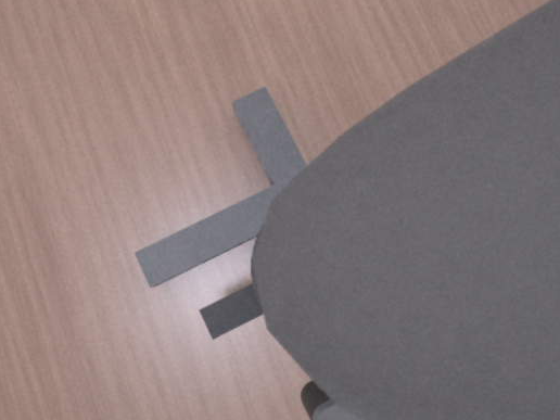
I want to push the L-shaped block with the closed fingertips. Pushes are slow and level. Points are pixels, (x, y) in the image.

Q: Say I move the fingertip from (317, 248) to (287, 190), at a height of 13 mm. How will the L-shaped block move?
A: It slides, and turns counterclockwise by about 20° (seen from above).
